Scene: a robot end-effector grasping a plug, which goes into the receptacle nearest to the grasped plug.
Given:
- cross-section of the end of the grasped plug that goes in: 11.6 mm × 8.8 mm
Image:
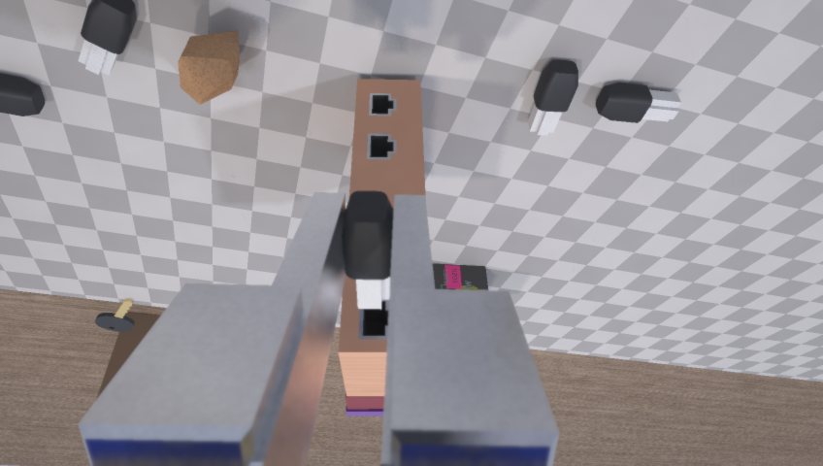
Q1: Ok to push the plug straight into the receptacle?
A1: Not yet. Tilt the plug's rear end 8° nearer to the camera, pivoting on its tip. Shift the plug 0.7 mm to the right and 2.3 mm nearer to the camera. Then slide it straight in.
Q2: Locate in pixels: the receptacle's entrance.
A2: (374, 318)
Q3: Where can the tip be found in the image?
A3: (370, 292)
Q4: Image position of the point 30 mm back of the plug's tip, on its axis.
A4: (368, 219)
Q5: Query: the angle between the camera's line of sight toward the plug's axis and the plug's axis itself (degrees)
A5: 37°
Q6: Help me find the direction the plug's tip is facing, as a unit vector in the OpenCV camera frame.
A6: [-0.04, 0.69, 0.72]
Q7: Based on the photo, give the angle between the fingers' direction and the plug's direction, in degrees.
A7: 68°
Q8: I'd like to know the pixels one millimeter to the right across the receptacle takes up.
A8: 3.3
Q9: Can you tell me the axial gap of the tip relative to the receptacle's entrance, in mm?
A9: 11.7 mm
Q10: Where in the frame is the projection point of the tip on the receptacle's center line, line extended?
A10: (373, 299)
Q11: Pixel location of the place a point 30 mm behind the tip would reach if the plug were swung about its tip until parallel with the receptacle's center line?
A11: (367, 232)
